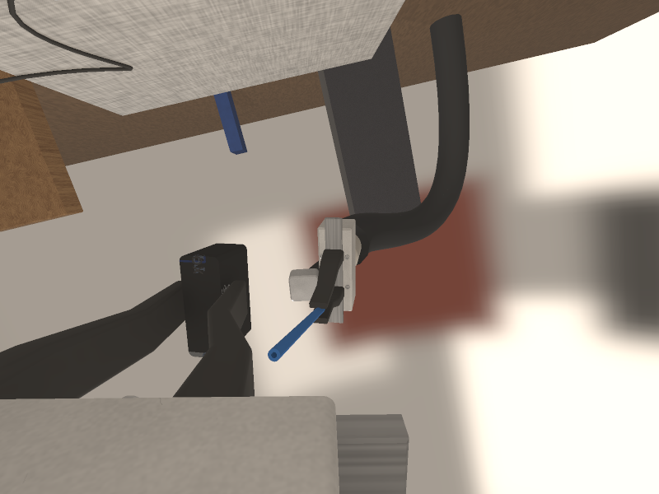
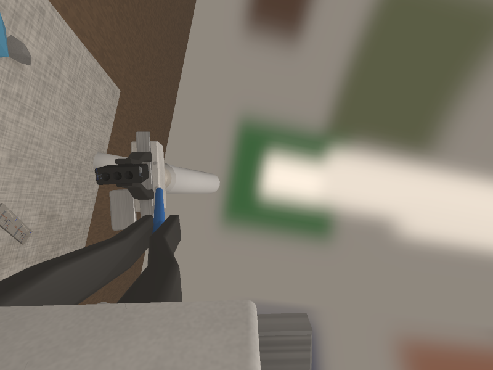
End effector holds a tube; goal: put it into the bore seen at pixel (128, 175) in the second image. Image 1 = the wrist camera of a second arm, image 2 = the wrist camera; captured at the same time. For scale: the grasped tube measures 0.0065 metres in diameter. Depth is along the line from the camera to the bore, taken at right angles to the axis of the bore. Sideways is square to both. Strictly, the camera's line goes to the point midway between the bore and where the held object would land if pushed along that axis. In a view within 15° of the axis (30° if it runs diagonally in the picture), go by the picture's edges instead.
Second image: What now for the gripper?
Tilt the tube's rear end 11° left, pivoting on its leading end. Move the tube 28.1 mm left and 14.3 mm up in the image. Then push it straight in.
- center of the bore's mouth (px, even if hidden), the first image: [234, 305]
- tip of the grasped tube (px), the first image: [274, 355]
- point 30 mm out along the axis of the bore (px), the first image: [260, 285]
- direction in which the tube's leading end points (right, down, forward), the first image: [-0.18, 0.01, -0.98]
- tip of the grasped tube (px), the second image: [159, 191]
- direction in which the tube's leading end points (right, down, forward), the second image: [-0.33, -0.17, 0.93]
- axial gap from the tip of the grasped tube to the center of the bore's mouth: 7.3 mm
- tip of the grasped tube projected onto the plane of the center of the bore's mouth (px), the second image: [160, 189]
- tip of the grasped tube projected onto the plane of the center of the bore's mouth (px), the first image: [268, 363]
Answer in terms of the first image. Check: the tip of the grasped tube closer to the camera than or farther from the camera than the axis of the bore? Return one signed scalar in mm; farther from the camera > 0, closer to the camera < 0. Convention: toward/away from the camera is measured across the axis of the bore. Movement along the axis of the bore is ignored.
11.1
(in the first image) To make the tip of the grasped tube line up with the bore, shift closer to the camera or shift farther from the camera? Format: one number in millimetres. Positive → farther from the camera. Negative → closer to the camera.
-11.1
